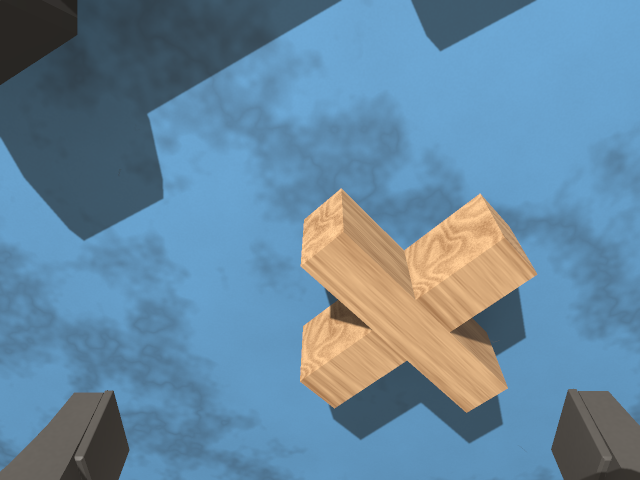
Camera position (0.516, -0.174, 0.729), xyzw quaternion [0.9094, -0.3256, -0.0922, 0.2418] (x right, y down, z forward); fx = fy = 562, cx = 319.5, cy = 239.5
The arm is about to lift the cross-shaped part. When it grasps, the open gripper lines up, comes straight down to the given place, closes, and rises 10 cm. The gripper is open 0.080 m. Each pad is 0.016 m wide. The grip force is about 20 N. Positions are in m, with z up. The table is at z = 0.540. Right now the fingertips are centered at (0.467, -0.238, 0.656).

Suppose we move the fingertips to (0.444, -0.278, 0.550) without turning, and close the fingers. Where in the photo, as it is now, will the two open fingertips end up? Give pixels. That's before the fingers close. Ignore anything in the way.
(249, 291) and (455, 290)

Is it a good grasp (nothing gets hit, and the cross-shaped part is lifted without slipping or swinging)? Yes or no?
No
